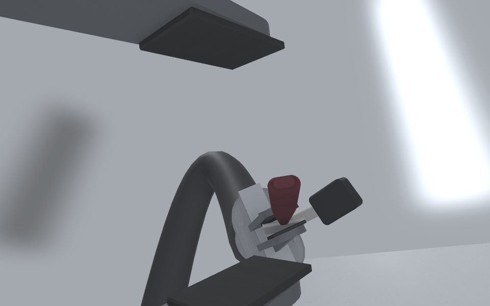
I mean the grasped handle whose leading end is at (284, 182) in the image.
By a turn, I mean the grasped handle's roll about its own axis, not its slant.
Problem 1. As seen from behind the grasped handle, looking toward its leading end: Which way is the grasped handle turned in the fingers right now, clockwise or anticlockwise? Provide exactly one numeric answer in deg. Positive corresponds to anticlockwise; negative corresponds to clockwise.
16
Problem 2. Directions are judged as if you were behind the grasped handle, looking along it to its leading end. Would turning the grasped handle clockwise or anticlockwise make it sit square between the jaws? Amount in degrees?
Clockwise, 16°
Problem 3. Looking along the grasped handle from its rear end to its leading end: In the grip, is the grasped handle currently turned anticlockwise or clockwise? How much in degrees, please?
Anticlockwise, 16°
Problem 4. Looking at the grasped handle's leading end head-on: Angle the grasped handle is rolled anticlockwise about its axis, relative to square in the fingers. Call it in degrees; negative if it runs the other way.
-16
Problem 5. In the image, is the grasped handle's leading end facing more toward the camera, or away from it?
Toward
